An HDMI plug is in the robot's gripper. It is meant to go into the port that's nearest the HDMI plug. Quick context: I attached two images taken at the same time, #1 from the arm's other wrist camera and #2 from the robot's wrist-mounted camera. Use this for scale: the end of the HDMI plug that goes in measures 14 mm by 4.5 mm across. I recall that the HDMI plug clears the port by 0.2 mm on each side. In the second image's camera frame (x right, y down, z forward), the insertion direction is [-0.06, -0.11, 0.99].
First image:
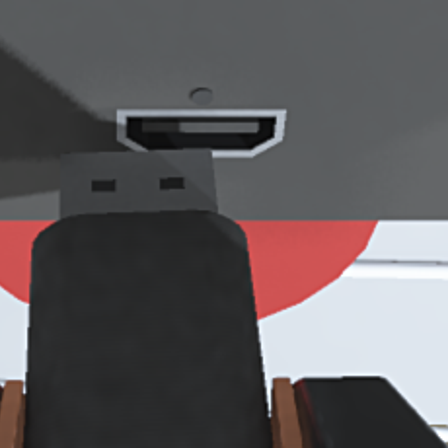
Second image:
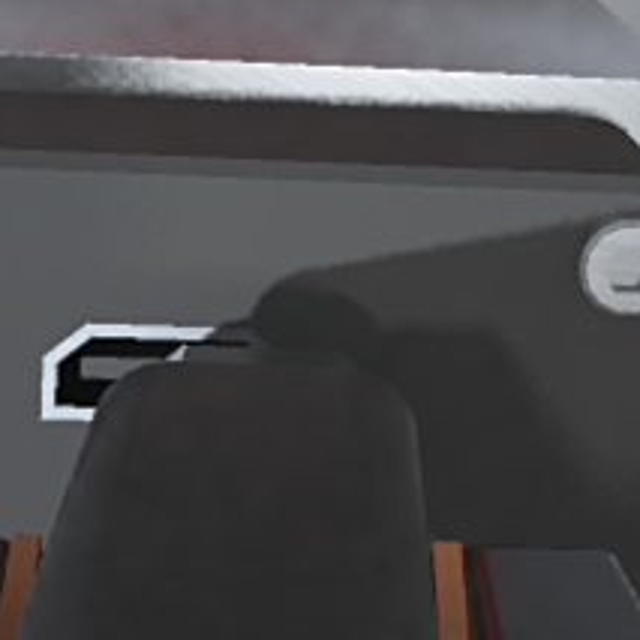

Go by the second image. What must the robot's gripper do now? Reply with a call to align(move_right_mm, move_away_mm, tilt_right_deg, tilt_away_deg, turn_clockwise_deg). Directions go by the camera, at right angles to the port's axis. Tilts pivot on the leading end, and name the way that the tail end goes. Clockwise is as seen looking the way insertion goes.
align(-6.1, 1.2, 2, 0, 1)
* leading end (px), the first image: (136, 165)
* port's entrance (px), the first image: (200, 133)
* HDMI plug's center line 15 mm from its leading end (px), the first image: (142, 300)
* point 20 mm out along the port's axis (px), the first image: (209, 312)
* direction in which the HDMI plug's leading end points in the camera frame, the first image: [-0.06, -0.64, 0.76]
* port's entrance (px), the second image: (167, 374)
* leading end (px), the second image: (261, 381)
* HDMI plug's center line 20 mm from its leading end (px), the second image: (244, 519)
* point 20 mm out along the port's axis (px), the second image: (145, 508)
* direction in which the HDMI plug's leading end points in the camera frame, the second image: [-0.02, -0.11, 0.99]
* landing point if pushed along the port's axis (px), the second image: (261, 363)
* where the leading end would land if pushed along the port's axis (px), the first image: (136, 140)
